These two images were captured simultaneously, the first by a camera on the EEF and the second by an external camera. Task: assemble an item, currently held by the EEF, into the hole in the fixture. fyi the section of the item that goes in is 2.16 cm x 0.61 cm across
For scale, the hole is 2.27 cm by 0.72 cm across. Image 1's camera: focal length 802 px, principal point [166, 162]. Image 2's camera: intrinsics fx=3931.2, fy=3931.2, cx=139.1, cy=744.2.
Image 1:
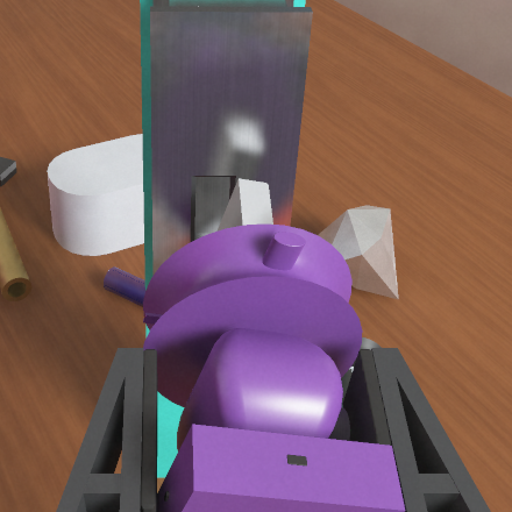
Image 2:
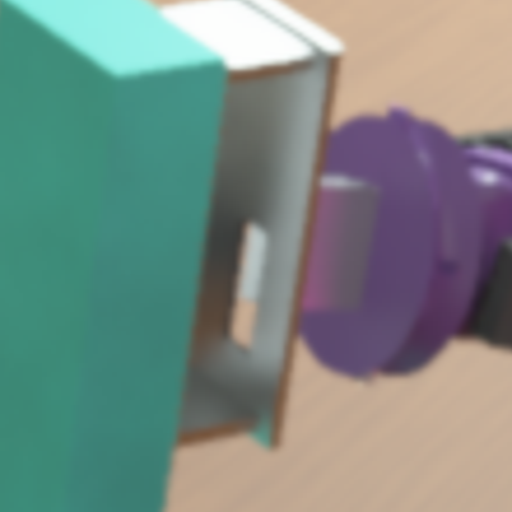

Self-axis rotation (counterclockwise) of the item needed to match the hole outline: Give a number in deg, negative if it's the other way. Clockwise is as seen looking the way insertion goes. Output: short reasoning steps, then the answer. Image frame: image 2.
Across its tip, its midline runs from [250, 300] to [270, 181]
Matched to the hole, that would run from [242, 295] to [278, 185]
So it's rolled about 13° clockwise
Answer: +13
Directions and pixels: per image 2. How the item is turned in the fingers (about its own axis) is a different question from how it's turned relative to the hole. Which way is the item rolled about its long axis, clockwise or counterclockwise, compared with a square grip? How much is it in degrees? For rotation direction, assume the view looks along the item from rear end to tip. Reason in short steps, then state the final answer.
Across its tip, its midline runs from [250, 300] to [270, 181]
Square in the fingers, that would run from [242, 295] to [278, 185]
So it's rolled about 13° clockwise
Answer: Clockwise, 13°
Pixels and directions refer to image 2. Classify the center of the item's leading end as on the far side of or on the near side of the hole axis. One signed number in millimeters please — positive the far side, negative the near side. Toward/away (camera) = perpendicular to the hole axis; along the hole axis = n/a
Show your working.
Image 2: tip at [260, 241], hole at [256, 284]
Image 1: tip at [238, 214], hole at [211, 223]
Let g be the gap along the axis, d the offset away from image 2's camera, and s the offset downward in image 2
s ≈ -7.1 mm
In image 2 it looks 2.0 mm out along the axis: 0.82 g - 0.57 d = 2.0
In image 1 it looks -1.6 mm out along the axis: 0.61 g + 0.47 d + 0.65 s = -1.6
Solving: g = 3.6 mm, d = 1.7 mm
Answer: +1.7
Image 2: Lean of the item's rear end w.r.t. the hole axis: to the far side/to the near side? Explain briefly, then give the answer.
Tip at [260, 241]
50 mm back along its center line: [473, 251]
If it were straight, that would be at [488, 199]
The difference has a component of 19.3 px to the far side
At about 3.5 px/mm, that's 19.3 / 3.5 = 5.5 mm
Its rear end leans asin(5.5 / 50) = 6° that way, so its tip points to the near side
Answer: Far side
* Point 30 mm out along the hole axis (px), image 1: [218, 322]
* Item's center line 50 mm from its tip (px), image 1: [257, 442]
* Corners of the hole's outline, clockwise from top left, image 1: [196, 179], [231, 179], [226, 264], [194, 263]
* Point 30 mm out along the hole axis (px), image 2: [396, 257]
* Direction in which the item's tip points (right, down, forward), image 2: [-0.78, 0.04, -0.63]
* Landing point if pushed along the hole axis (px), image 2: [243, 244]
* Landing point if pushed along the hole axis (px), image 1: [237, 203]
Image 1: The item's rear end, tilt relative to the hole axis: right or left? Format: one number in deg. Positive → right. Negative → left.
-1
